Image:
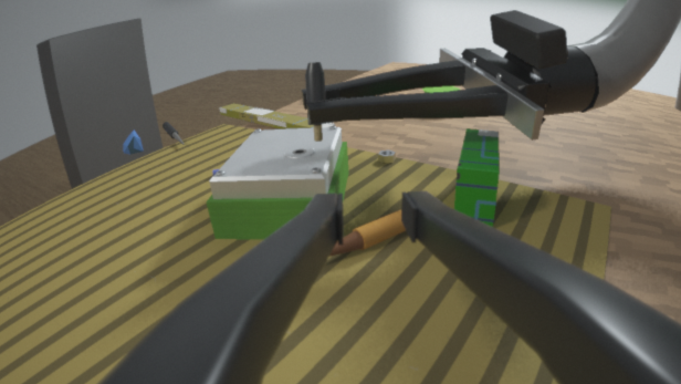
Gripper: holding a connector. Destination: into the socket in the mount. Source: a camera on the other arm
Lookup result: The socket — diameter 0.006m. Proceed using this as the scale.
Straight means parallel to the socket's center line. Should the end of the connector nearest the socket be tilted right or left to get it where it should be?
right
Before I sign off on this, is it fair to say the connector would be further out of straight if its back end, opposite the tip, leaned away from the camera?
Yes
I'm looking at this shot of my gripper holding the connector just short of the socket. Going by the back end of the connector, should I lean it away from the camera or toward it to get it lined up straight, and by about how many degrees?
Toward the camera, 11°
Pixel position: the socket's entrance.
(299, 151)
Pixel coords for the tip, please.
(318, 141)
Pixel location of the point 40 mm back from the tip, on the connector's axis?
(314, 77)
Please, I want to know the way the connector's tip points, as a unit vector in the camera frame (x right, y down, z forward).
[0.04, 0.96, 0.28]
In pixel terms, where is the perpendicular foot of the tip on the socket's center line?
(298, 144)
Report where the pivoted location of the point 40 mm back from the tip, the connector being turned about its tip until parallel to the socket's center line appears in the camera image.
(313, 78)
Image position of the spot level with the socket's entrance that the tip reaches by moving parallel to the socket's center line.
(319, 148)
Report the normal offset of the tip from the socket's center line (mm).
12.7 mm
